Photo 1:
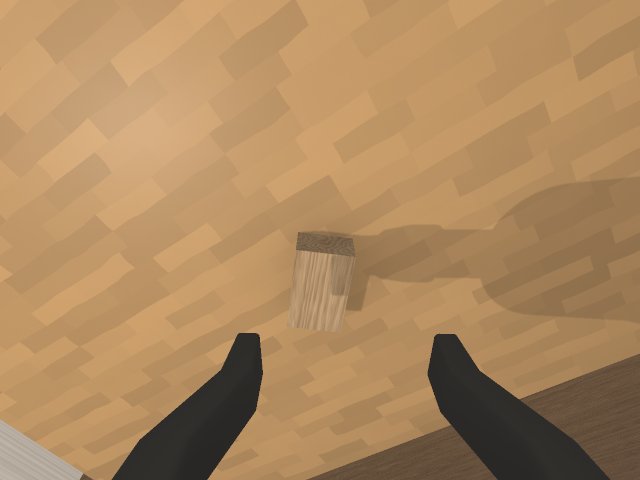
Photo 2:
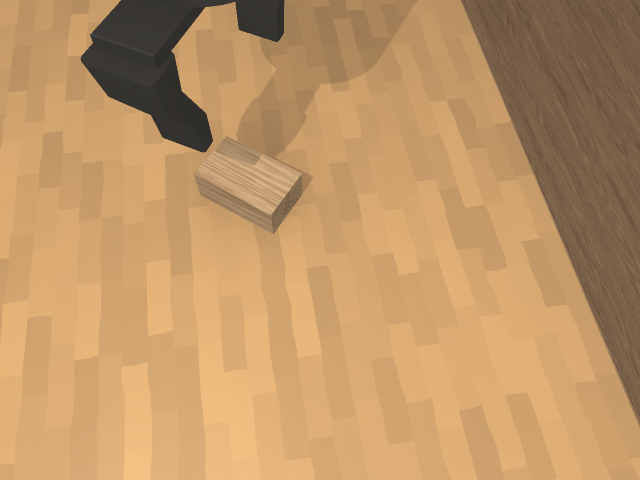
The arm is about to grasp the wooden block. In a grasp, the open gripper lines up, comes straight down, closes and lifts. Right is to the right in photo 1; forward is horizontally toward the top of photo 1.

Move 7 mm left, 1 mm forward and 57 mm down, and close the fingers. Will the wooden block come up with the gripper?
Yes
